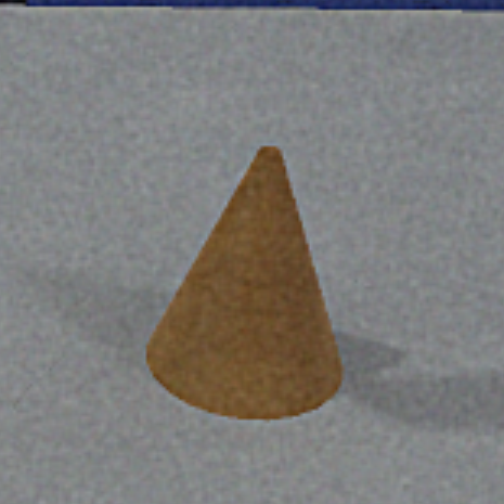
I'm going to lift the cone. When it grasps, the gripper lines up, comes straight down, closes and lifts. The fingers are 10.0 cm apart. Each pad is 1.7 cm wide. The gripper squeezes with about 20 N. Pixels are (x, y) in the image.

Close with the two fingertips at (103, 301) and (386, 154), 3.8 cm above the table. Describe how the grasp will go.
It's held firmly, and lifts cleanly.
